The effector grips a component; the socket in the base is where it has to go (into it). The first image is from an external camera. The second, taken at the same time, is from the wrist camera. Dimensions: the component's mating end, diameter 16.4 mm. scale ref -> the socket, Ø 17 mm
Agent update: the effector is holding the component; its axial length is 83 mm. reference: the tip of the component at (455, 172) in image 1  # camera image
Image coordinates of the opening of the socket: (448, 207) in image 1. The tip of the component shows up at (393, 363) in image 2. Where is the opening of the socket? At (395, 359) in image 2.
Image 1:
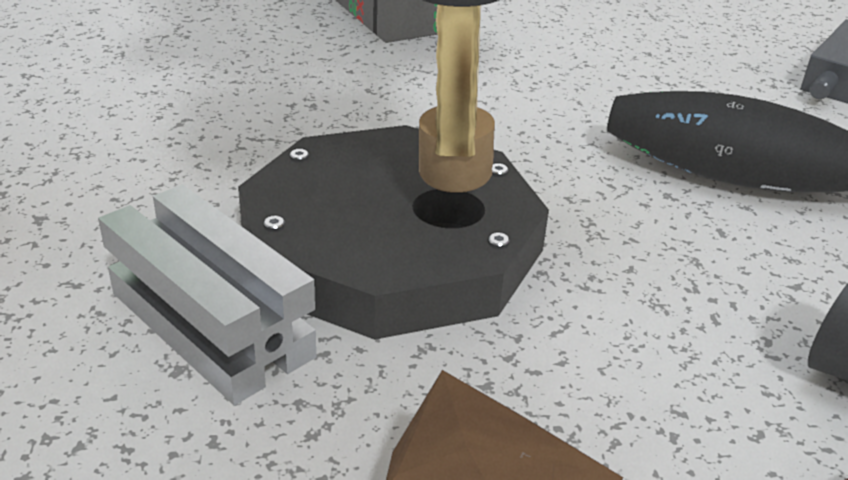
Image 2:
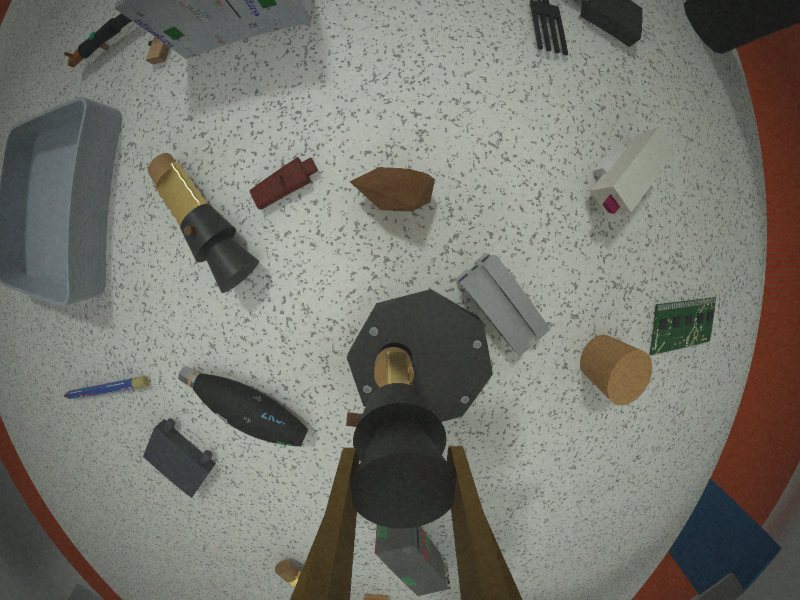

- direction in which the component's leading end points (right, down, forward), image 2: [-0.05, -0.17, 0.98]
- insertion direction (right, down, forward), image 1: [-0.05, 0.82, 0.58]
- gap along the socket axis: 10.7 mm
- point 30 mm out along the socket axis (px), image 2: (394, 386)

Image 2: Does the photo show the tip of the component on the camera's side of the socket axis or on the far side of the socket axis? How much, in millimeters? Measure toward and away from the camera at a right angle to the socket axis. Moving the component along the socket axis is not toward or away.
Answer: camera's side, 2.0 mm

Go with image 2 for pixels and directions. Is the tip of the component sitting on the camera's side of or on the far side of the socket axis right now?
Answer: camera's side

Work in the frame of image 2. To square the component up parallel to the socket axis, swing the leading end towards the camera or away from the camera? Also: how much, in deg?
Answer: towards, 1 degree
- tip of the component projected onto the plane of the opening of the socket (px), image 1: (452, 212)

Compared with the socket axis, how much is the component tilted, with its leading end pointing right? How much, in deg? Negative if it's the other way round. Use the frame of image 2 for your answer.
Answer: -3
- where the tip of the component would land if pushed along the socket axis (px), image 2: (393, 355)
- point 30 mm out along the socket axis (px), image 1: (457, 89)
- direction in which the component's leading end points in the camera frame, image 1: [0.00, 0.80, 0.60]

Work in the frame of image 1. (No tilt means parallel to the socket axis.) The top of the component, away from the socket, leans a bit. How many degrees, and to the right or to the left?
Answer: 3° to the left

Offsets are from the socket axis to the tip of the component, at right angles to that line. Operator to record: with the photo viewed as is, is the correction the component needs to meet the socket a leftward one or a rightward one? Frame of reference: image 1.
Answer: Leftward
